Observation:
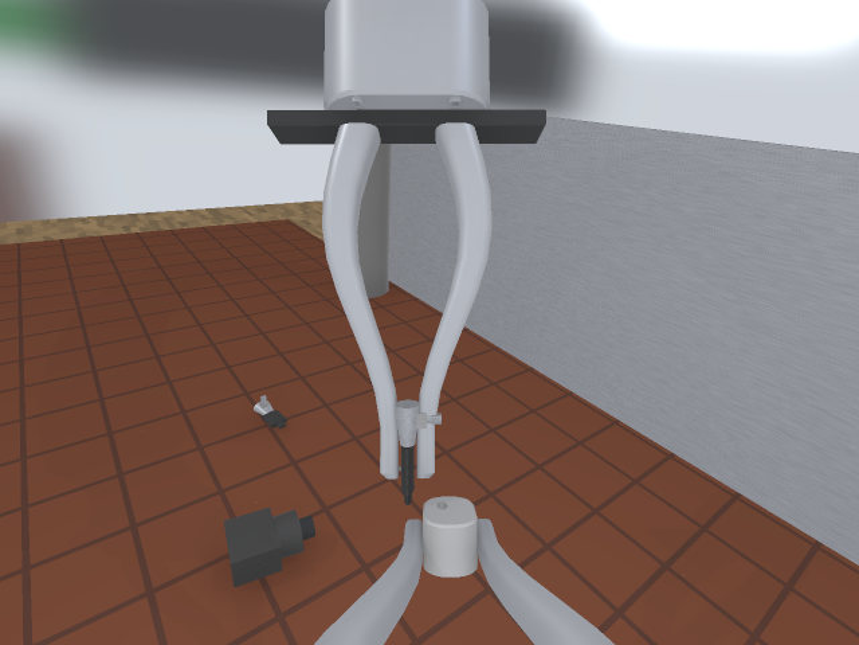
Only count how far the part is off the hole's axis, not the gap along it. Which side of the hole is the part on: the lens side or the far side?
the far side

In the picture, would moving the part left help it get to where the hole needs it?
No
